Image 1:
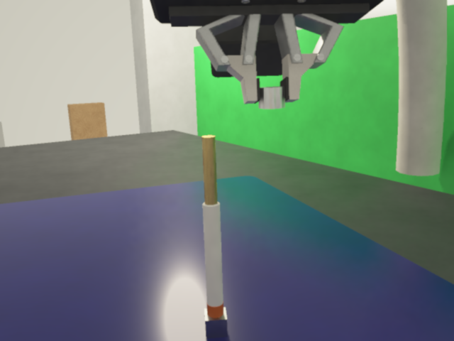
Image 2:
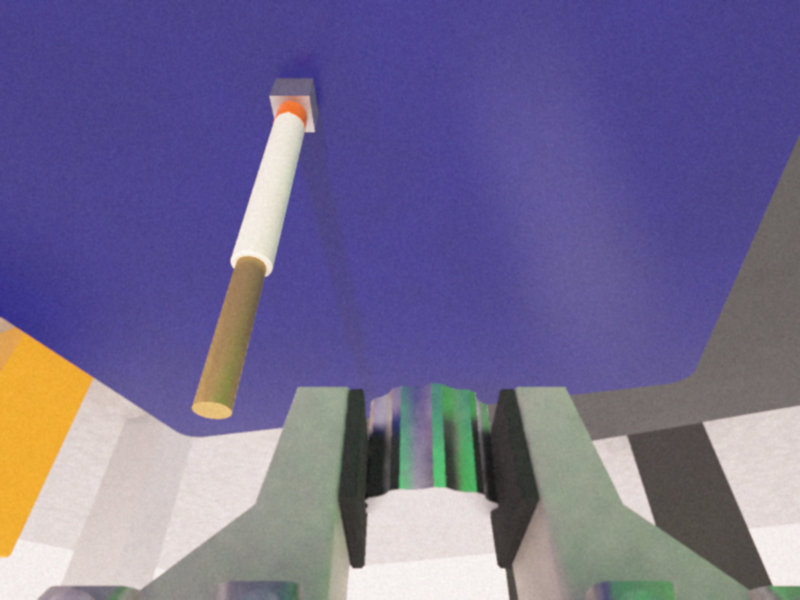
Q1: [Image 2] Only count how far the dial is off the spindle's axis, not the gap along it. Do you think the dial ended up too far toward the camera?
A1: Yes
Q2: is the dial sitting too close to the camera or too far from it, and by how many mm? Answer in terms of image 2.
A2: too close to the camera, 35.7 mm
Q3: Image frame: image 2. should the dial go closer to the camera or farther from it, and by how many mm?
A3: farther from the camera, 35.7 mm
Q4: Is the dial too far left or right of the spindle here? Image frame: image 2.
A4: right
